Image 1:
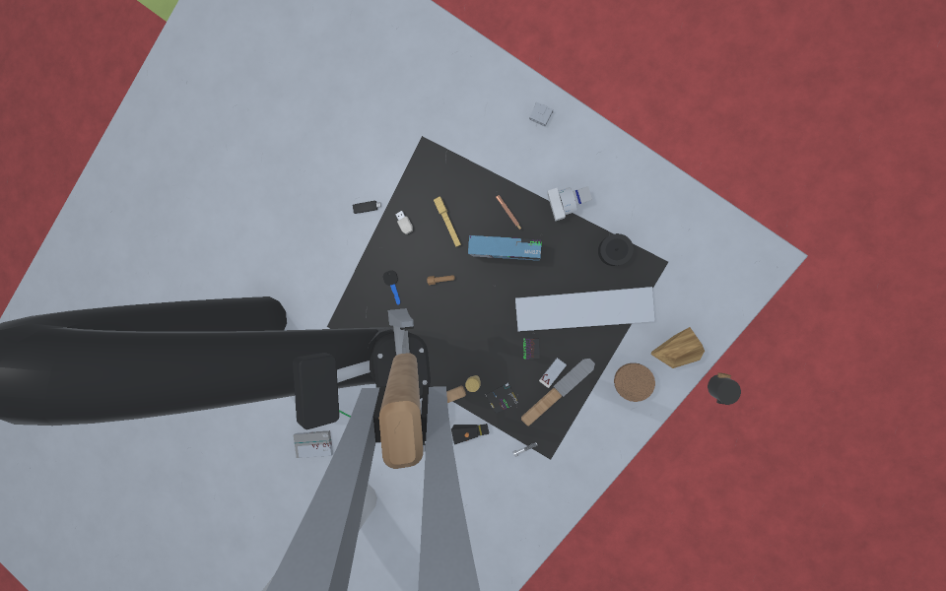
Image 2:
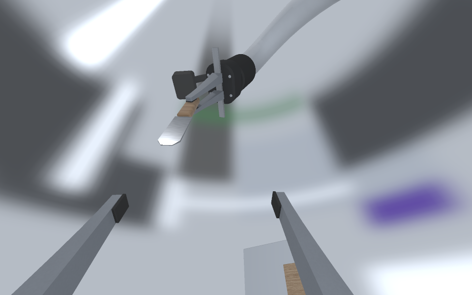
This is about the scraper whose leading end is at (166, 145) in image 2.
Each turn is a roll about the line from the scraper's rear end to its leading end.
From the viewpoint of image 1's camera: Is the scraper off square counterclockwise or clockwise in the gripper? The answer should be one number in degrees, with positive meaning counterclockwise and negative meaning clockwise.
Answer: 4
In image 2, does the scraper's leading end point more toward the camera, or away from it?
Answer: toward
